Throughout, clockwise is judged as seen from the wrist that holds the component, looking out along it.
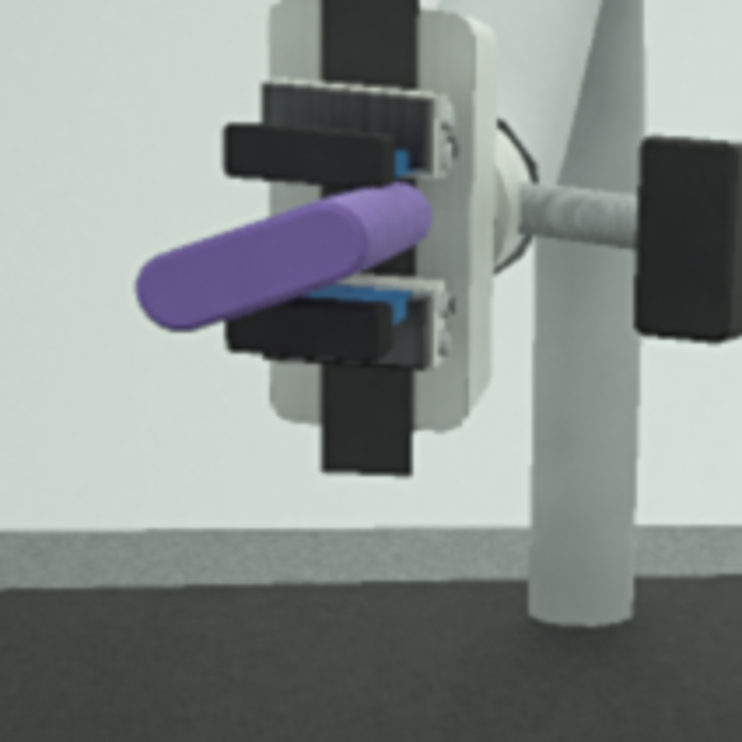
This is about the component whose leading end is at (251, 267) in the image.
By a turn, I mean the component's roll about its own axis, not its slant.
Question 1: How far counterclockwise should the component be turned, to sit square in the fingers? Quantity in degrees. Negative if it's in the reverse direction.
24
